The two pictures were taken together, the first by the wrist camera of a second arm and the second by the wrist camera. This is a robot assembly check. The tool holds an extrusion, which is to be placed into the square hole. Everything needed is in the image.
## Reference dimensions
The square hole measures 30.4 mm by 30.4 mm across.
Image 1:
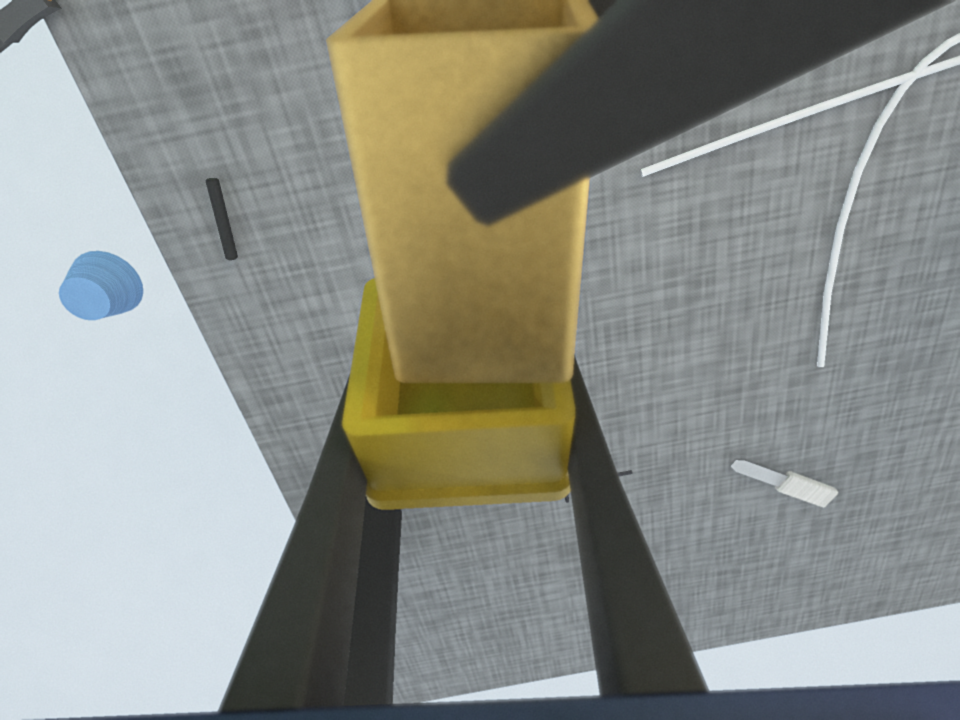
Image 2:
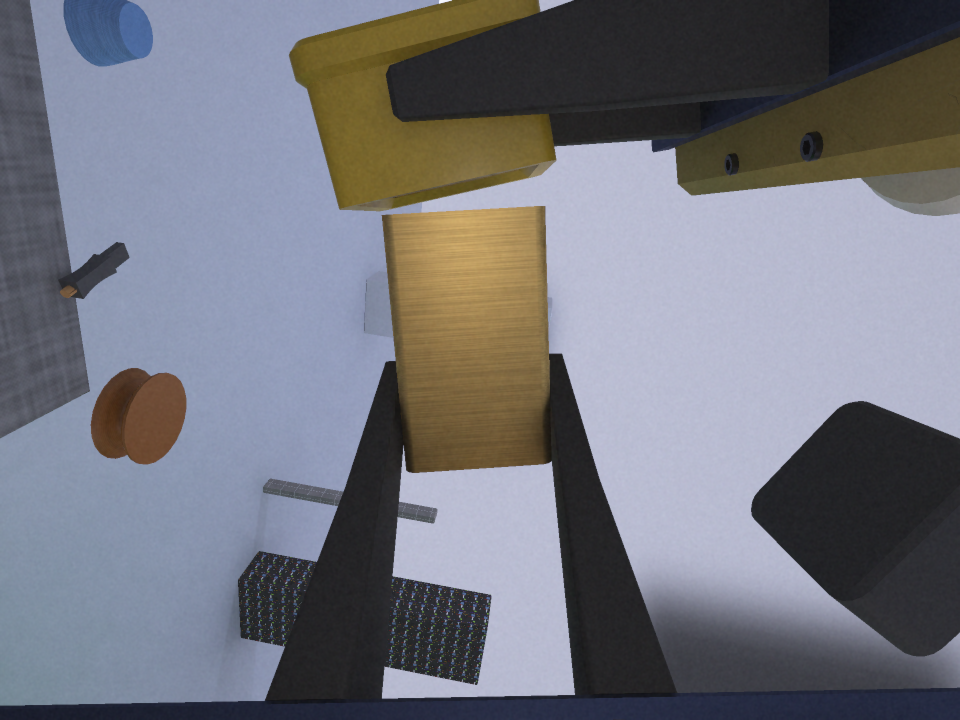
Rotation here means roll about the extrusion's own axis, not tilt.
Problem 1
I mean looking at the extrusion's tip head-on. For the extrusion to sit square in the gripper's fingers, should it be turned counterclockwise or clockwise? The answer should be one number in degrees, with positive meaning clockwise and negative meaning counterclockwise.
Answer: 4
